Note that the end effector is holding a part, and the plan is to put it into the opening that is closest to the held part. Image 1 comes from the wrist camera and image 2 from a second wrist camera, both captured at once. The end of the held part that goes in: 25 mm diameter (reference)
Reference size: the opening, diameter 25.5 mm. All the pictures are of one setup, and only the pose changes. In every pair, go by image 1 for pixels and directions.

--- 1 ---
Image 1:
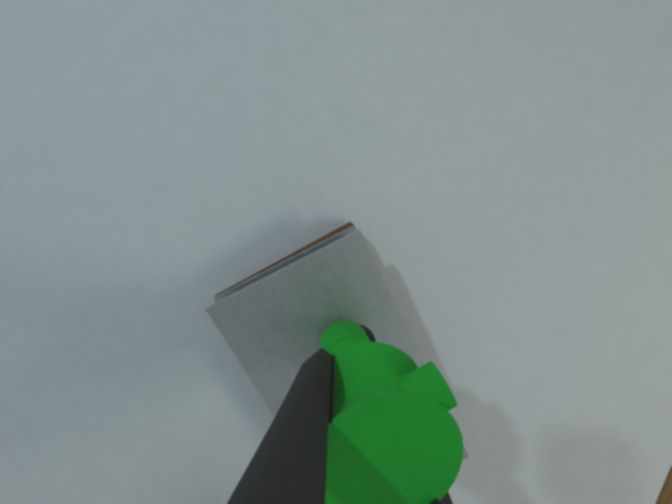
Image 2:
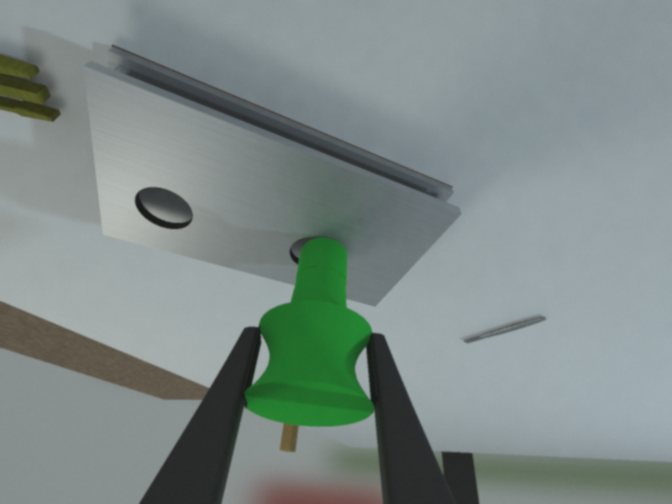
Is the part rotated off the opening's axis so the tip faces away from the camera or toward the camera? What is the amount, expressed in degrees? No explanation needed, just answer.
Toward, 2°

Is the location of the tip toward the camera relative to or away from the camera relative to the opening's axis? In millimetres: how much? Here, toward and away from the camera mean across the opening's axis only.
Toward, 4.4 mm

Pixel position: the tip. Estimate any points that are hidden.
(343, 341)

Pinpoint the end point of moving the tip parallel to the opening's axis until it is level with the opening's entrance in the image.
(343, 341)

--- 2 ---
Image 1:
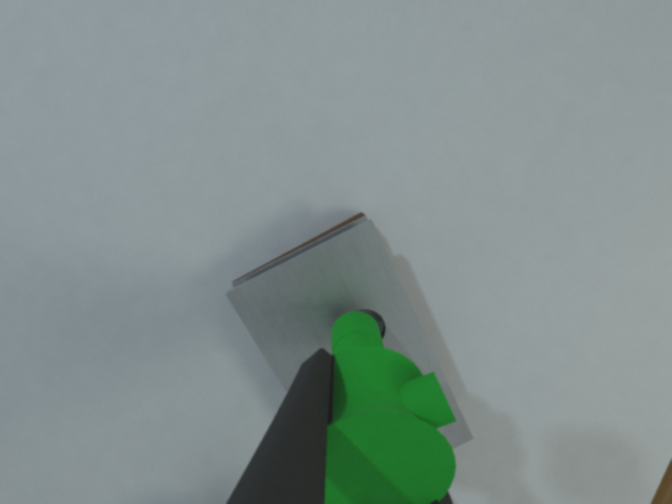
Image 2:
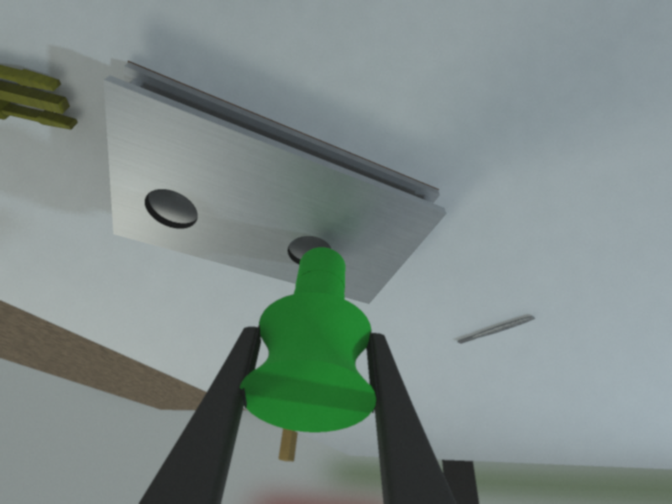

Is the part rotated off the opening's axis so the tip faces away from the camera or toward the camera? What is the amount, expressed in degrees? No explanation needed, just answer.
Toward, 5°

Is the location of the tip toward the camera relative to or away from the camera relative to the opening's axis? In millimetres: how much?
Toward, 6.5 mm

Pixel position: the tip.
(355, 331)

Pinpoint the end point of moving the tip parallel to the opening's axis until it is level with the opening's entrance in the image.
(352, 323)

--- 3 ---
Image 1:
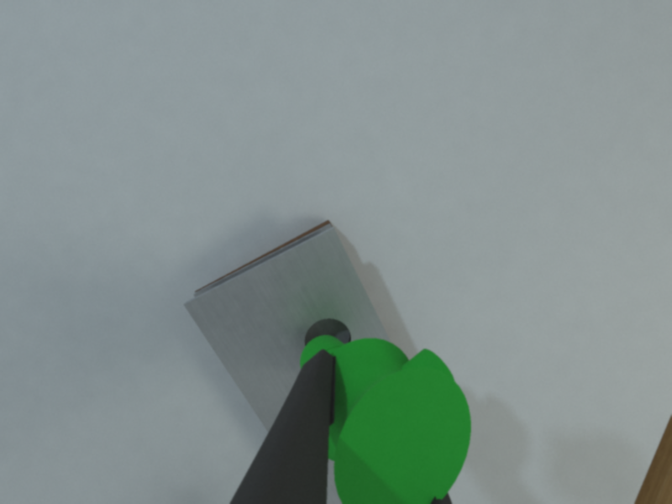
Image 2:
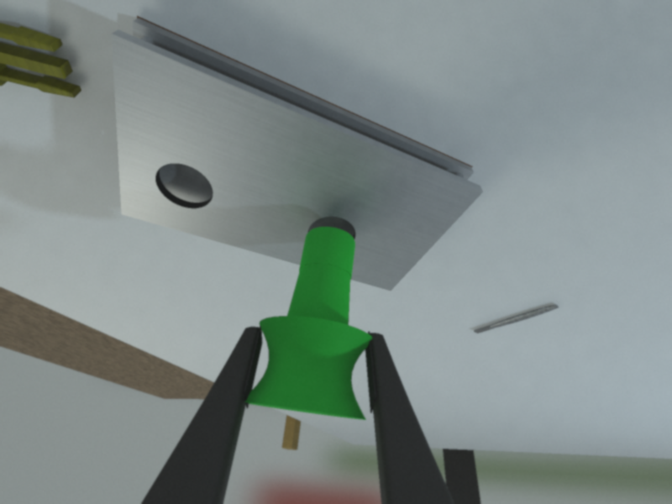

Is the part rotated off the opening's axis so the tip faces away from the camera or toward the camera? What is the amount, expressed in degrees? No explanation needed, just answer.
Away, 5°

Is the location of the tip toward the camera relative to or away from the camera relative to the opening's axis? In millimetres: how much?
Away, 4.2 mm

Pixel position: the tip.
(322, 358)

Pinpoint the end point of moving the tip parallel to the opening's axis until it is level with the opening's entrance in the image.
(321, 349)
